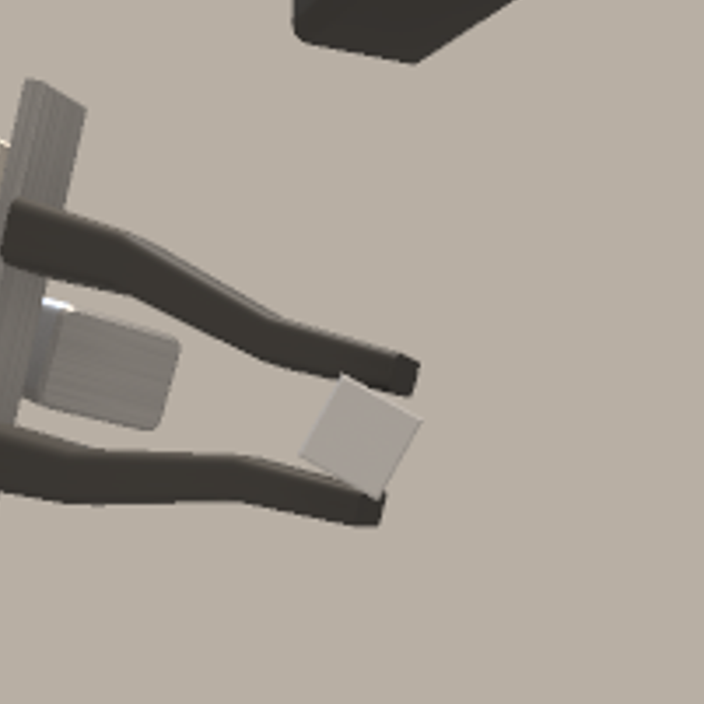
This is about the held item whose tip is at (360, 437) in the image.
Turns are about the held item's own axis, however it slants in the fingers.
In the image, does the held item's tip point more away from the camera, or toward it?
Toward
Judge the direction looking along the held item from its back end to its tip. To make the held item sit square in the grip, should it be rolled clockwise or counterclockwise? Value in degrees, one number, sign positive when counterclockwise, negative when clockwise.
-15
